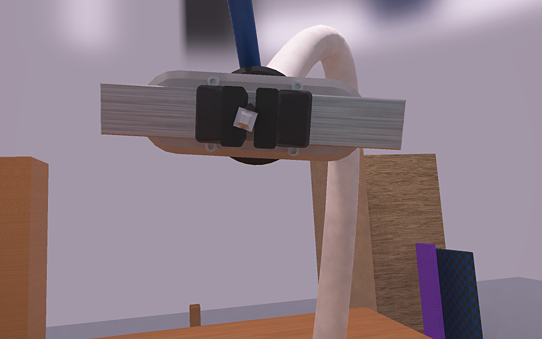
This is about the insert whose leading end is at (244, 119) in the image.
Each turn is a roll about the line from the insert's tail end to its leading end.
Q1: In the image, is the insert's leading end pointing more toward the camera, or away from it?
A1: Toward

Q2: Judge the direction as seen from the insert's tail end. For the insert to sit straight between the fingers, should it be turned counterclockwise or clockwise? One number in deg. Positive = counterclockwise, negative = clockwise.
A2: -15.8
